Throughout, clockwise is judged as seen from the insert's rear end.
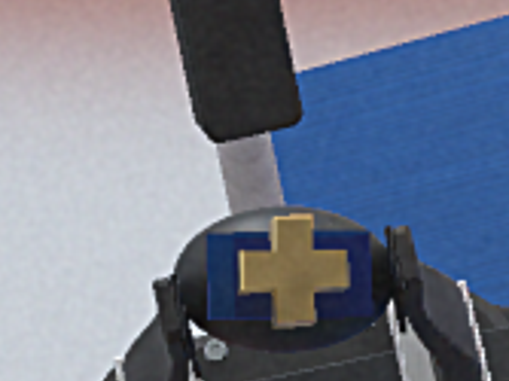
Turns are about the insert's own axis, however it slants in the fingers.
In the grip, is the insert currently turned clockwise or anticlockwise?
Anticlockwise
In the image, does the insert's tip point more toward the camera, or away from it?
Toward
